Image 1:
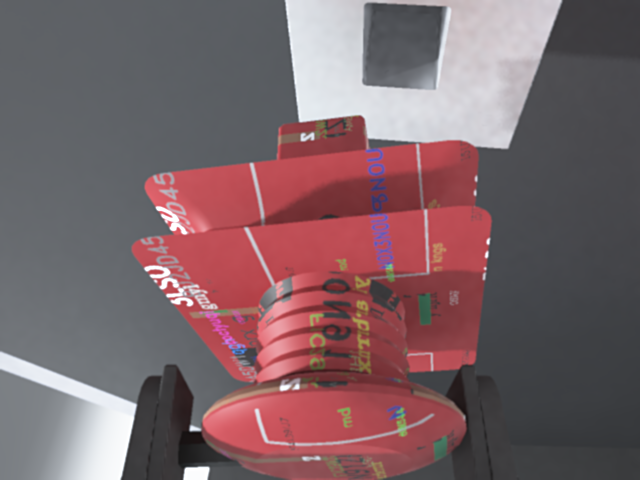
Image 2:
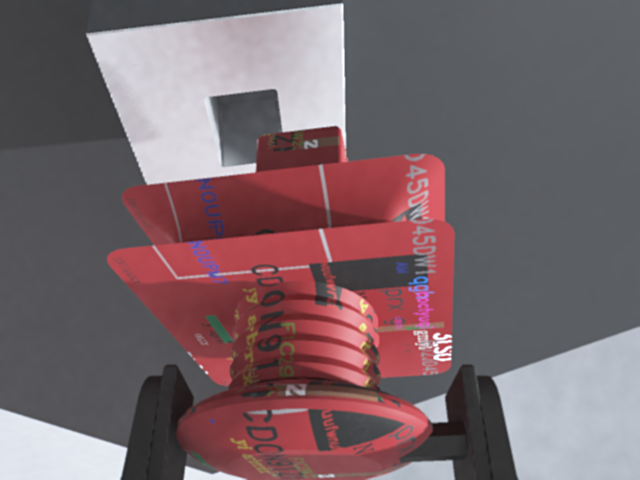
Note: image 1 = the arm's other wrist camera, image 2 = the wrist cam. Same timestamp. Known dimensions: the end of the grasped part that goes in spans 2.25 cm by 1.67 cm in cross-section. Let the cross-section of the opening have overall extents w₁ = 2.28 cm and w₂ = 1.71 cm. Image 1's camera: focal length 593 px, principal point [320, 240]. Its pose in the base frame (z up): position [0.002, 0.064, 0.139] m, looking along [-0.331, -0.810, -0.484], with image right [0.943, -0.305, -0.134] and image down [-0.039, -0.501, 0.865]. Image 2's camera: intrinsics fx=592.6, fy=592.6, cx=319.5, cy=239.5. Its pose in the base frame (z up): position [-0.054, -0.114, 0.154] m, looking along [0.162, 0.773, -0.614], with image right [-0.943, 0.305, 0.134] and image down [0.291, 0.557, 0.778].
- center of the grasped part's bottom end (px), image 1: [330, 156]
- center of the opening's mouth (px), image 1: [403, 49]
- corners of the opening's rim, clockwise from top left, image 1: [363, 2], [451, 6], [437, 90], [362, 85]
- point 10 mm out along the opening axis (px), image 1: [399, 84]
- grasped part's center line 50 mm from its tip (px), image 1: [332, 390]
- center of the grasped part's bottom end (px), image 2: [309, 165]
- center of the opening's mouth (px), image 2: [247, 130]
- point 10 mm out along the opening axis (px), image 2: [249, 158]
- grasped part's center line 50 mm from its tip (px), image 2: [306, 396]
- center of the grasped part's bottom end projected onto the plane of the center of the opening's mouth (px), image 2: [297, 96]
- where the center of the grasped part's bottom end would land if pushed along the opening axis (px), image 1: [342, 74]

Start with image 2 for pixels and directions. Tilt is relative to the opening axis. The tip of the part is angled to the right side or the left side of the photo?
It is angled to the right side.

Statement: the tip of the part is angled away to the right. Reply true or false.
true

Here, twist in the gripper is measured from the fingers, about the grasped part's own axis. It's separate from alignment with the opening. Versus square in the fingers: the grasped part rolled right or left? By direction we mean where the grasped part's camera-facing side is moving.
left

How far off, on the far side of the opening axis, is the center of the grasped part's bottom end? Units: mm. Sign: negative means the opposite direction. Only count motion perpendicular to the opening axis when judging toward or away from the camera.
-8.5

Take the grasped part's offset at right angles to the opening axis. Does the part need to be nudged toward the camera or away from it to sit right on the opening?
Away from it

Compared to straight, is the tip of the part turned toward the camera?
Yes

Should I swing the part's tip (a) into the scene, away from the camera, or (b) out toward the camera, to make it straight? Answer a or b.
a

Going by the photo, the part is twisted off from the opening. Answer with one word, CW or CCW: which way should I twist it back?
CW
